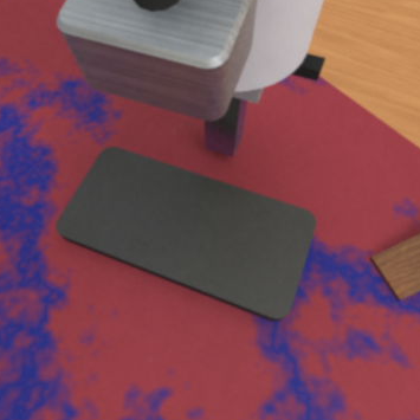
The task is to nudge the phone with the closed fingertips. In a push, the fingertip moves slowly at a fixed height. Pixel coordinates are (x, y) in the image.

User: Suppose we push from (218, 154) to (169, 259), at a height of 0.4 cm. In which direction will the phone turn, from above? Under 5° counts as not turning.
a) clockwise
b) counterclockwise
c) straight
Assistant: c
